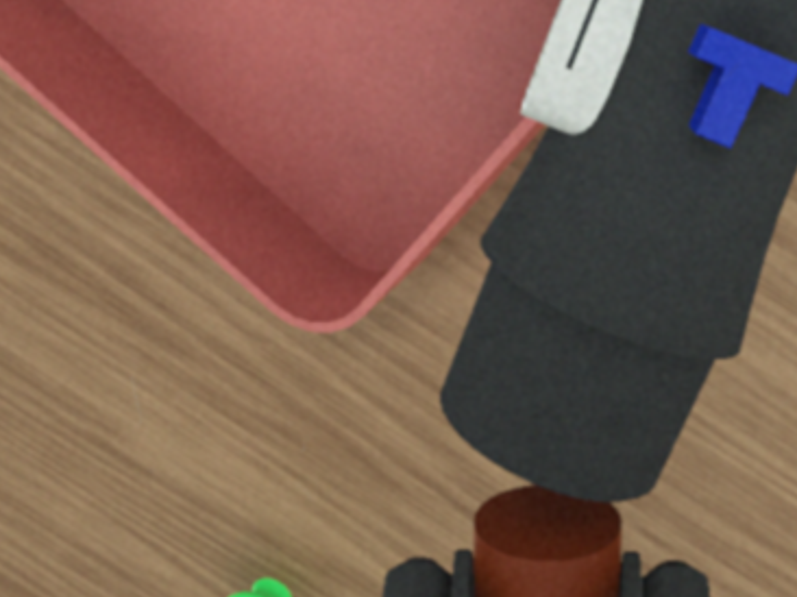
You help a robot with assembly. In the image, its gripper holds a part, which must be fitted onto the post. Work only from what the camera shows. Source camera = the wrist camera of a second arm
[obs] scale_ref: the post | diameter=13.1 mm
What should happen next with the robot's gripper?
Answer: Swing the part's rear end 21° left, pivoting on its leading end. Move the part 4.3 mm closer to the camera. Then guide it straight on.
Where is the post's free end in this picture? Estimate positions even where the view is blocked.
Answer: [547, 520]
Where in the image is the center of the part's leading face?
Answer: [548, 434]
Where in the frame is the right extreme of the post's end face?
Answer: [622, 521]
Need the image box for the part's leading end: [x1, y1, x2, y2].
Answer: [438, 376, 656, 503]
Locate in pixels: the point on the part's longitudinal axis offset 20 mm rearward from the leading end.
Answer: [636, 234]
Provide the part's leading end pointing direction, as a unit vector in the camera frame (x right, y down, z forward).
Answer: [-0.37, 0.88, 0.30]
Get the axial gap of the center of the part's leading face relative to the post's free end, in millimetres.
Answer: 6.2
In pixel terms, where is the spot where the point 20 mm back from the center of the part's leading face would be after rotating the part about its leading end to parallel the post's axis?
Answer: [552, 218]
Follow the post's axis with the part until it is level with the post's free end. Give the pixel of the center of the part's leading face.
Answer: [548, 496]
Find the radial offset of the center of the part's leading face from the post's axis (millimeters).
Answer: 4.3
